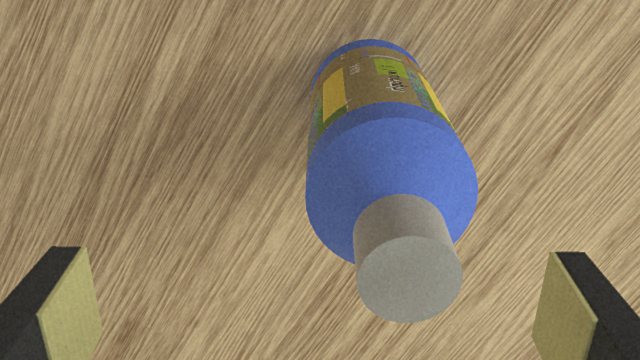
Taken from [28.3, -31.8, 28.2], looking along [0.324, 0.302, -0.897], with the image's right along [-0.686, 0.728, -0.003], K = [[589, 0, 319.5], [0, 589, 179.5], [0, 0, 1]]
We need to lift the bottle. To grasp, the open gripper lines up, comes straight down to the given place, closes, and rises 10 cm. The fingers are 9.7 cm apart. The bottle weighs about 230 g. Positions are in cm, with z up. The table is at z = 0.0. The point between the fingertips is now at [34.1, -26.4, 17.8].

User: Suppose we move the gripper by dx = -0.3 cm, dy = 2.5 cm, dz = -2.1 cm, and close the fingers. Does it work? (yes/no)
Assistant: no

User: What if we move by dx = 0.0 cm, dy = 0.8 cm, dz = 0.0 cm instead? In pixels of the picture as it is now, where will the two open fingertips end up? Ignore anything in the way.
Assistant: [126, 311] and [562, 316]

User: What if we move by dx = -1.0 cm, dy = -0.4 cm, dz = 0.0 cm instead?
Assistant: [105, 250] and [566, 254]
